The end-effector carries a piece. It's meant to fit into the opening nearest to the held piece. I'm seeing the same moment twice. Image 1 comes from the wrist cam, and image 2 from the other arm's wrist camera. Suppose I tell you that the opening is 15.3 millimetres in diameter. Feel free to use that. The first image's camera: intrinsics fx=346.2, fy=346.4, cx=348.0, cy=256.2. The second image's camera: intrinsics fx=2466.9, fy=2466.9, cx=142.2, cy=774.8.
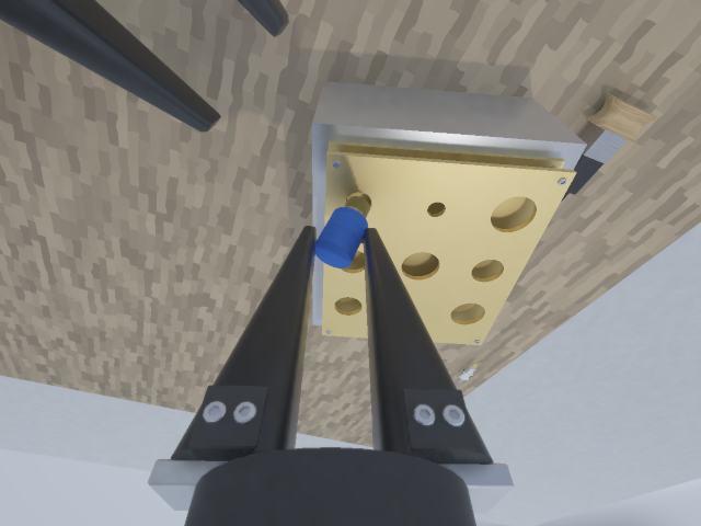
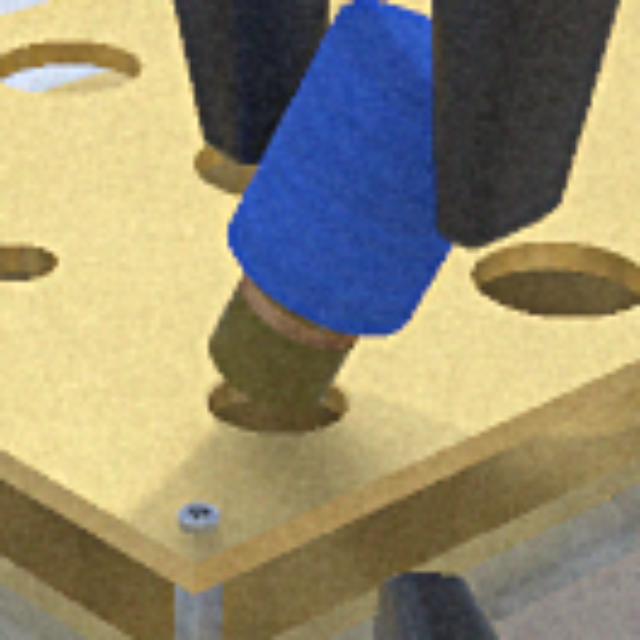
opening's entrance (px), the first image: [358, 204]
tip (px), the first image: [359, 204]
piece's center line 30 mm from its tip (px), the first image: [338, 242]
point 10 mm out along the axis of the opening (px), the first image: [358, 213]
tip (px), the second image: [264, 370]
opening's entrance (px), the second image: [277, 399]
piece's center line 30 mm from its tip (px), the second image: [391, 140]
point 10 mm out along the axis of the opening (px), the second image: [280, 315]
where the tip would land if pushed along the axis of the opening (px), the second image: [263, 404]
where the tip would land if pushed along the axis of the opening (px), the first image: [359, 201]

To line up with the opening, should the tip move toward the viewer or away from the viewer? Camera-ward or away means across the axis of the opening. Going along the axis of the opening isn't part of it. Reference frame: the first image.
away

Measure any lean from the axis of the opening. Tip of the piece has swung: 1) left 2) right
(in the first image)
2

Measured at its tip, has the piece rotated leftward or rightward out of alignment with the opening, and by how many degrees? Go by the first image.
Rightward, 21°

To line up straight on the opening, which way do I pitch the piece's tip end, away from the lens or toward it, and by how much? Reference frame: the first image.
Away from the lens, 13°

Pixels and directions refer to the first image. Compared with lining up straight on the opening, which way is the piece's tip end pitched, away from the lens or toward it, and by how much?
Toward the lens, 13°

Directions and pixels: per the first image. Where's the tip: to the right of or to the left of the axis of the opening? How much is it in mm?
0 mm

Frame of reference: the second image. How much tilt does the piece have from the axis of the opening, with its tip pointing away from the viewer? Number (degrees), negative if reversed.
5
